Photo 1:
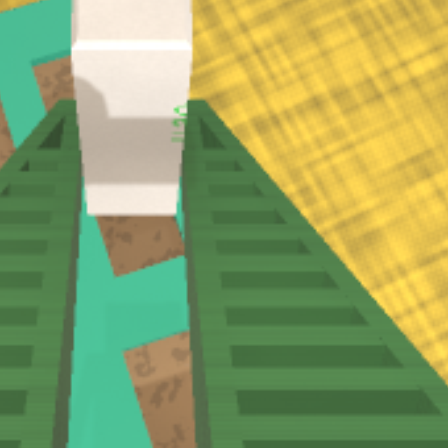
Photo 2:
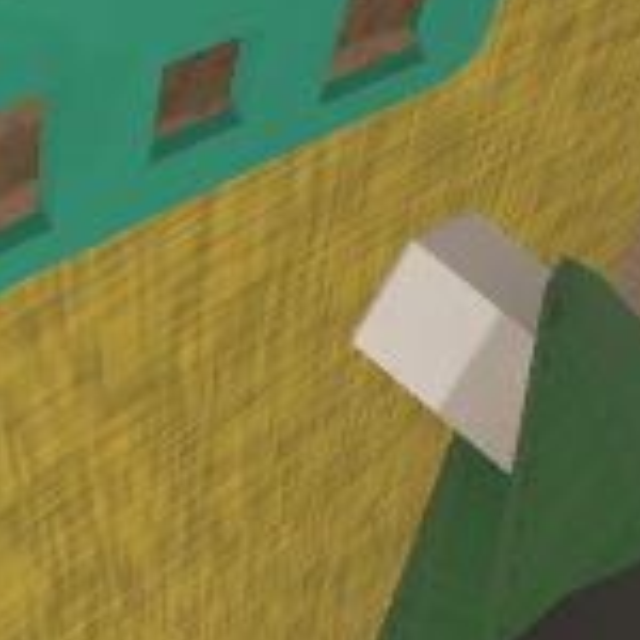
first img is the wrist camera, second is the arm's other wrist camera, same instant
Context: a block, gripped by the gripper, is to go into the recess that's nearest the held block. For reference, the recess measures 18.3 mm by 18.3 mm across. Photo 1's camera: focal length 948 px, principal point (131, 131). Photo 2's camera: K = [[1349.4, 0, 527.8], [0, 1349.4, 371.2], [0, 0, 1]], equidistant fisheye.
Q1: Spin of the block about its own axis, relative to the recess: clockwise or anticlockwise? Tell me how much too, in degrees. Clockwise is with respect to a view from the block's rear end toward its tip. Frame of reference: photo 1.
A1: Clockwise, 18.0°
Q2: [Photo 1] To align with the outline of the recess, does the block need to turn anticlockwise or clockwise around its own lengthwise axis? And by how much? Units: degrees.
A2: Anticlockwise, 18.0°
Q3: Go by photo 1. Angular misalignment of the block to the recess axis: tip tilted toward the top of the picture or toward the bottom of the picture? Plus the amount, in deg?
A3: Down, 7.7°
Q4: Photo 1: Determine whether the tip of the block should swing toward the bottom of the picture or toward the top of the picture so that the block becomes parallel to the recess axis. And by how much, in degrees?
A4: Up, 7.7°
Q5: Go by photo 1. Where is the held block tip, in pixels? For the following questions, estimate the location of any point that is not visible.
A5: (131, 177)
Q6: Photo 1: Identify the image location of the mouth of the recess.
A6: (140, 229)
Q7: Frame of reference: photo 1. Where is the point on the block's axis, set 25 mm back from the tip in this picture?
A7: (131, 115)
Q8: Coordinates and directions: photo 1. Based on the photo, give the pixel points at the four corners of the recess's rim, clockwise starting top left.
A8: (92, 206), (164, 183), (188, 253), (115, 277)
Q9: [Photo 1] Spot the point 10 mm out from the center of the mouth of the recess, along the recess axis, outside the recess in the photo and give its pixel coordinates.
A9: (139, 218)
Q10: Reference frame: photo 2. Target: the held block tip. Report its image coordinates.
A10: (409, 271)
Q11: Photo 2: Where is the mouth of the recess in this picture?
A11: (205, 96)
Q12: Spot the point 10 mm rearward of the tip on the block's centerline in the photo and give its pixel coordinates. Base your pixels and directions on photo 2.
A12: (468, 319)
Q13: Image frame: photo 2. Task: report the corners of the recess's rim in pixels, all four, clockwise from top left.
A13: (163, 65), (265, 26), (244, 123), (147, 166)
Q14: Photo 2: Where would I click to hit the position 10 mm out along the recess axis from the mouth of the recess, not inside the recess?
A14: (250, 136)
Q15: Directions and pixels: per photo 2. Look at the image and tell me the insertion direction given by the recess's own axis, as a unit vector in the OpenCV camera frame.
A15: [-0.72, -0.64, 0.26]
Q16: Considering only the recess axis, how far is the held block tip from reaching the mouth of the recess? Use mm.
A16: 41 mm
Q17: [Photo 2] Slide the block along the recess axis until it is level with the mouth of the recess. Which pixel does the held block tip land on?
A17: (208, 91)
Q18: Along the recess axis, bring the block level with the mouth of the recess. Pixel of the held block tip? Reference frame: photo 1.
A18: (136, 229)
